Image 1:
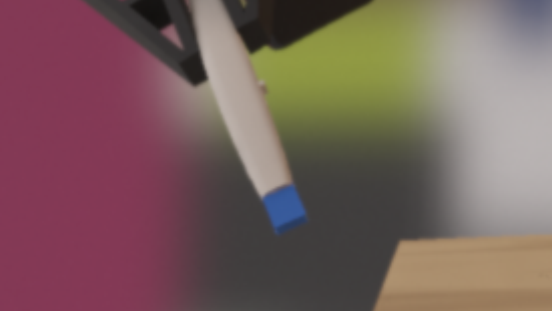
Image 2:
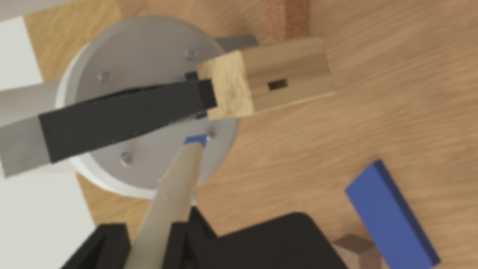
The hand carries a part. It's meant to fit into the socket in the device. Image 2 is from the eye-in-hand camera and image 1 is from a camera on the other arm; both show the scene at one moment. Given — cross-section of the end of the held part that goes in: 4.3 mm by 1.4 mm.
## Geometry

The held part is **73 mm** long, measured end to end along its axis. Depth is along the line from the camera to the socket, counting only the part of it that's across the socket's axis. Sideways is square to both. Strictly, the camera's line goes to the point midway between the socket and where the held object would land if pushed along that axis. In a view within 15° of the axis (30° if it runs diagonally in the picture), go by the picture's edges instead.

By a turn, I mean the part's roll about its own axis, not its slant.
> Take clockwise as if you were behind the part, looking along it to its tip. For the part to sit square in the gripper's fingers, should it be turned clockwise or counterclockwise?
clockwise
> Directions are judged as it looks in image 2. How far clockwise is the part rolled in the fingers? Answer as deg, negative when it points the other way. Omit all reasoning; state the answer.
-9
